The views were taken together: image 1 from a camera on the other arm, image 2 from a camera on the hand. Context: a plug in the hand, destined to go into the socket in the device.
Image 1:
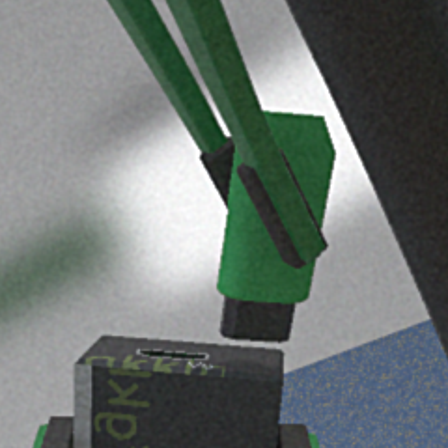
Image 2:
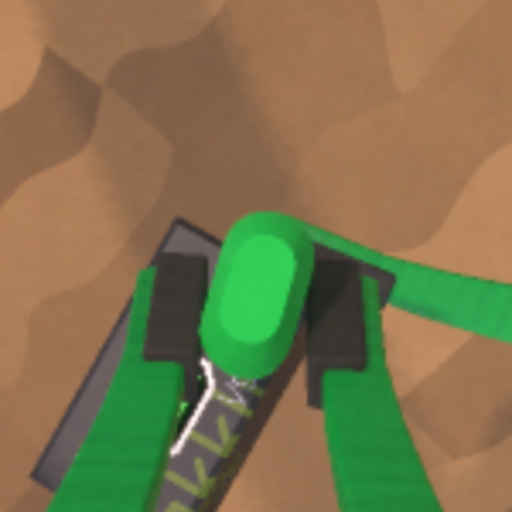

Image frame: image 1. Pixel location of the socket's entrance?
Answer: [171, 355]
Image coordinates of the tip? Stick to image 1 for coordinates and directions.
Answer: [254, 338]
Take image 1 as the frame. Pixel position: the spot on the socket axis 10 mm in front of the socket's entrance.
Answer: [174, 309]
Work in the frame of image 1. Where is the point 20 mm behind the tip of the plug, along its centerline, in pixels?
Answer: [271, 239]
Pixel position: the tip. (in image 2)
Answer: [256, 313]
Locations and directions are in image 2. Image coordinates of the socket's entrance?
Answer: [177, 409]
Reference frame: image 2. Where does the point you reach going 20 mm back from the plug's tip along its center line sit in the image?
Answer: [256, 303]
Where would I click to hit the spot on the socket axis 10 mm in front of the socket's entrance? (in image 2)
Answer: [166, 411]
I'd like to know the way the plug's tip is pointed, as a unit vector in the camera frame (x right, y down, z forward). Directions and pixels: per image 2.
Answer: [0.08, 0.12, 0.99]
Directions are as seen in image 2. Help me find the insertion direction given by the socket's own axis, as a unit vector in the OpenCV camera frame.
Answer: [0.17, 0.09, 0.98]
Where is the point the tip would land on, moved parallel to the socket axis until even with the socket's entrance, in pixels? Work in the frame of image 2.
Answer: [260, 315]
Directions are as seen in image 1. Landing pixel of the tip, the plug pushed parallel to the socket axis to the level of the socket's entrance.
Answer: [252, 366]
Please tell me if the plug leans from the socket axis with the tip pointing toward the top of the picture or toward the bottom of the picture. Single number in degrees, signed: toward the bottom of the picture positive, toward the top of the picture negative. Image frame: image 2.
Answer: 1
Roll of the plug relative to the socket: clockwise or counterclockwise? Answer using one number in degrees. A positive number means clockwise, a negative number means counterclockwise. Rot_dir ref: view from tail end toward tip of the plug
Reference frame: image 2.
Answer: -14
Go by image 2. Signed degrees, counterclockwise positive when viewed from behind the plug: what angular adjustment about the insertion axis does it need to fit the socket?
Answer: -14
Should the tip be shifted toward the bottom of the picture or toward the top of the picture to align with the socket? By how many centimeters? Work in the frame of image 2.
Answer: 1.3 cm down
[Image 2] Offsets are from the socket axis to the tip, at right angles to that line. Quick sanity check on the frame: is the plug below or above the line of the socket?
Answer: Above
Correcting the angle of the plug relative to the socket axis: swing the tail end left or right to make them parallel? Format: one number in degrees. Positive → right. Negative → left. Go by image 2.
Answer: -5
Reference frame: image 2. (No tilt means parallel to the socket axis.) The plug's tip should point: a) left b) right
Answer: b
